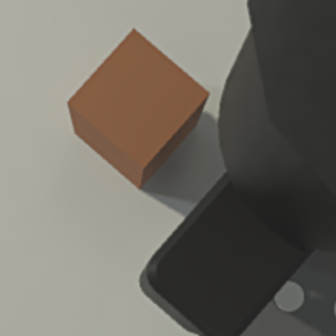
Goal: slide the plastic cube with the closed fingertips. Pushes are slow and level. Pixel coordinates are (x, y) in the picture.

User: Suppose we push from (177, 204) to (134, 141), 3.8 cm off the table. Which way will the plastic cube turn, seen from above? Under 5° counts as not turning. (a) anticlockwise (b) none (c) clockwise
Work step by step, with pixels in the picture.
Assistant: In the picture, it goes mostly up.
The center of mass is at (136, 115). Projected to the push's height, it's at (138, 102).
The push's line passes left of the center of mass.
Pushing up, left of the center of mass, turns it clockwise.
Answer: c
